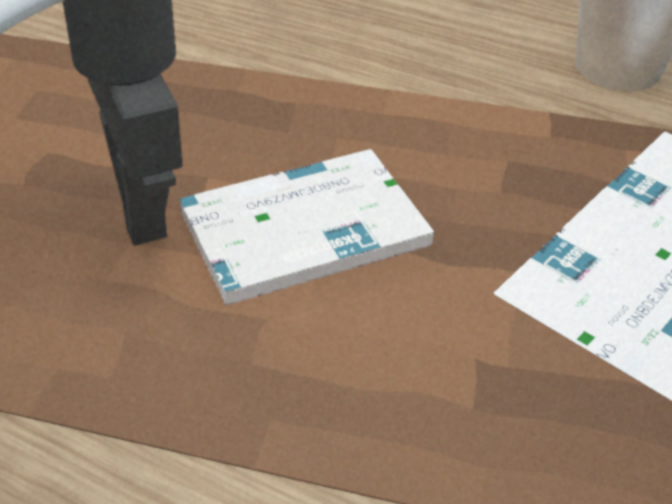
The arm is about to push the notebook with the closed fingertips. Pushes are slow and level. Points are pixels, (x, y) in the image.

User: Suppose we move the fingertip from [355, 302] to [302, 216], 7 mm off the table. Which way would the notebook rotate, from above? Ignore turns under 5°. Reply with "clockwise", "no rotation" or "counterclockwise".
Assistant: no rotation
